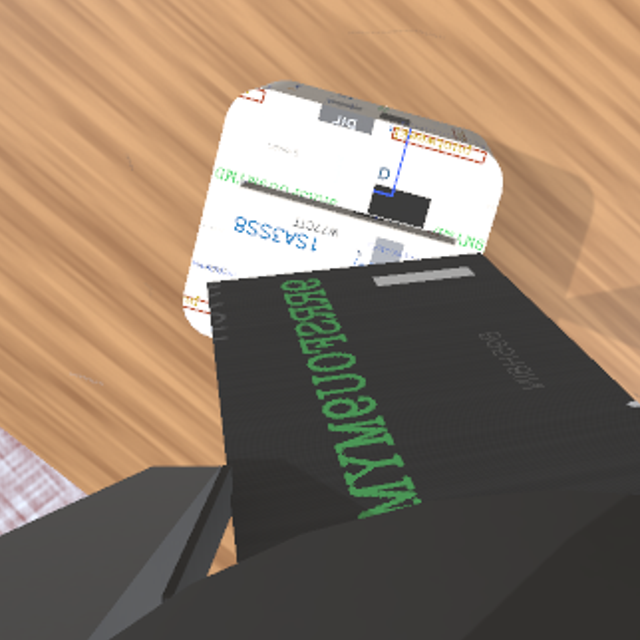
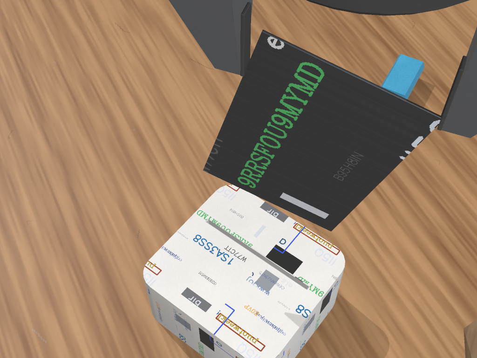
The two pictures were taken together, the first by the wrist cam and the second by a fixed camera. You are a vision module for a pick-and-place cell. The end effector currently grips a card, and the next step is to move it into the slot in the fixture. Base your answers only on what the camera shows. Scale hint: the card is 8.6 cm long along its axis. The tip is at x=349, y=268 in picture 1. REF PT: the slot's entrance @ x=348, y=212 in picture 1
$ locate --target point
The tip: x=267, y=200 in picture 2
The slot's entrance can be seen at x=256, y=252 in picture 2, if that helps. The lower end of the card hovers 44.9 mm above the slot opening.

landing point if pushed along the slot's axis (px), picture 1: x=365, y=218
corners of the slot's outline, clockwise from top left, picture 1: x=244, y=180, x=453, y=238, x=451, y=244, x=242, y=187

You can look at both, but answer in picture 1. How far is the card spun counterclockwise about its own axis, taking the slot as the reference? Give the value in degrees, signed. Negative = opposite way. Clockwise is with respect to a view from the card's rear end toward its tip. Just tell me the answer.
17

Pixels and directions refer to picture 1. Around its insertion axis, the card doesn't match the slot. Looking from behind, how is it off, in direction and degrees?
Counter-clockwise by 17°
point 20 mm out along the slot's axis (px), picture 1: x=340, y=231
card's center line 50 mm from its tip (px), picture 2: x=310, y=138

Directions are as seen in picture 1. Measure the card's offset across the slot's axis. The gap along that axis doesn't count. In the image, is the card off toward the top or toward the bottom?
Bottom

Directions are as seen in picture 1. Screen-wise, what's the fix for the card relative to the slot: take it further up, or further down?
Take it further up on the screen.
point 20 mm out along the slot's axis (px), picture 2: x=257, y=228

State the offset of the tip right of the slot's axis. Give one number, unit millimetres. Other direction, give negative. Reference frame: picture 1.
4.1

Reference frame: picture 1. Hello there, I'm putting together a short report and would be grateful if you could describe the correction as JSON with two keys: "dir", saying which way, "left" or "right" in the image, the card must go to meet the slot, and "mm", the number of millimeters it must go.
{"dir": "left", "mm": 4.1}
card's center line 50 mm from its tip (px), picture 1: x=419, y=391

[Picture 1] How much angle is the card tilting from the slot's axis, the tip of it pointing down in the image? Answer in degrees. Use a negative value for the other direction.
-5

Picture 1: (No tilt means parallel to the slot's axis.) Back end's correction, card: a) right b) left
b
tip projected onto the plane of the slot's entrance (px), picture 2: x=263, y=258

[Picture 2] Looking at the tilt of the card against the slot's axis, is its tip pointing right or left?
left

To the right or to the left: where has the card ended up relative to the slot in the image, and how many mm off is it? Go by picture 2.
To the right, 3.5 mm

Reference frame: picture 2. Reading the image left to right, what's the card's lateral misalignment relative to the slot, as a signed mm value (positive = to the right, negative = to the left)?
+3.5 mm
